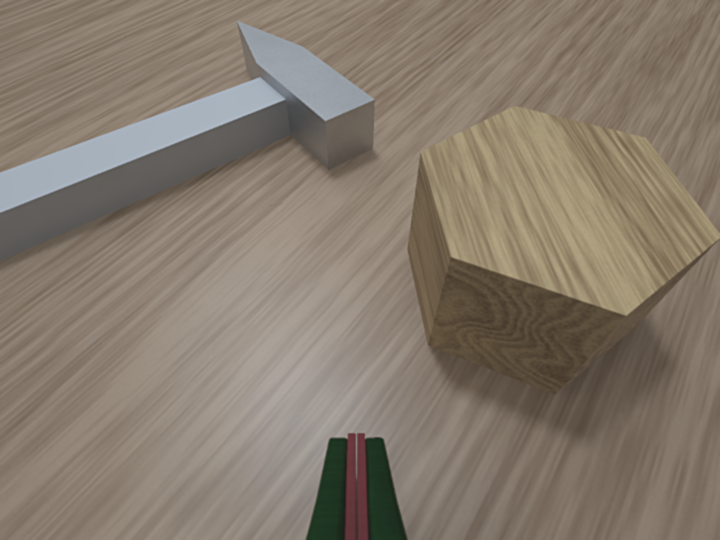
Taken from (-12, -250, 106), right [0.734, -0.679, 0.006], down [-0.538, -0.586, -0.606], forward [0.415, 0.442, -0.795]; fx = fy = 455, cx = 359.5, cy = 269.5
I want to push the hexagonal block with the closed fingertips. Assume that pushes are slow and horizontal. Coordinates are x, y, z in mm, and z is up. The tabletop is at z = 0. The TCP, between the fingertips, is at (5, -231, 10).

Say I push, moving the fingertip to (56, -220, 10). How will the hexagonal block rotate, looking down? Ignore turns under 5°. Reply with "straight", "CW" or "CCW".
CW
